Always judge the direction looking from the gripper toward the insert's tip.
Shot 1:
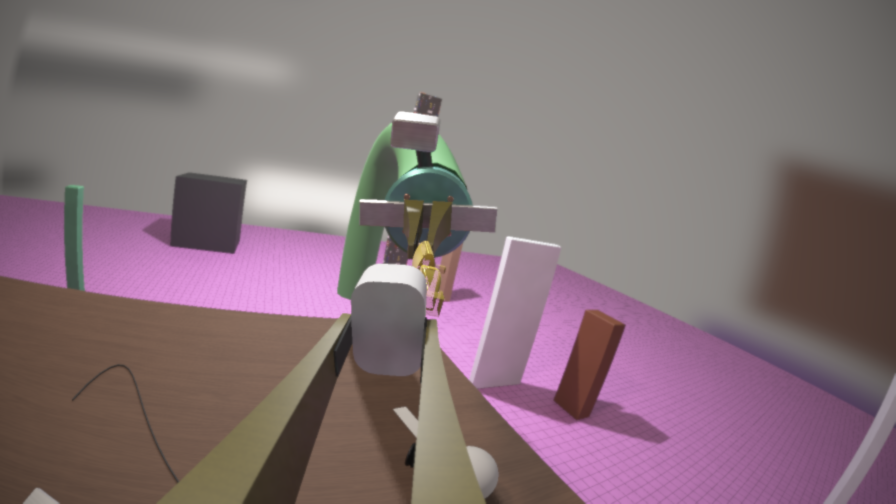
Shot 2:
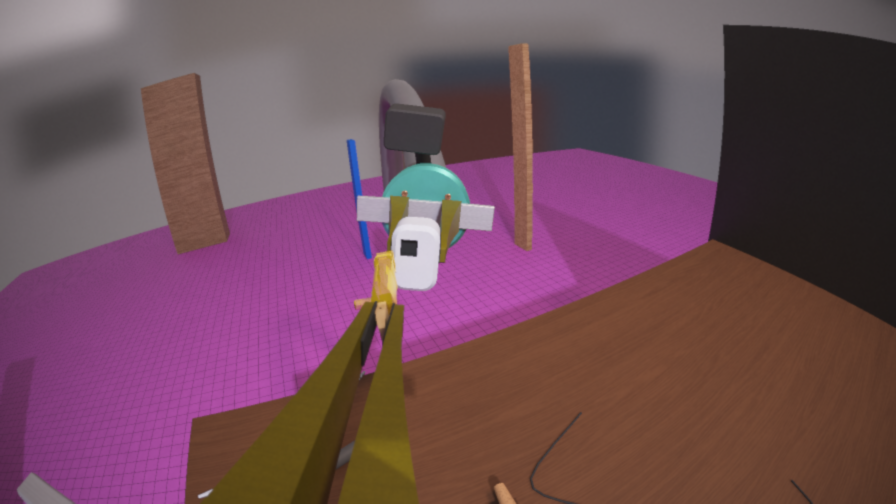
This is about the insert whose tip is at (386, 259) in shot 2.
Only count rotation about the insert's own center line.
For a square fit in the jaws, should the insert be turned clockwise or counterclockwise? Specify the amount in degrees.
clockwise, 12°
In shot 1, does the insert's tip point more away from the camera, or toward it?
toward
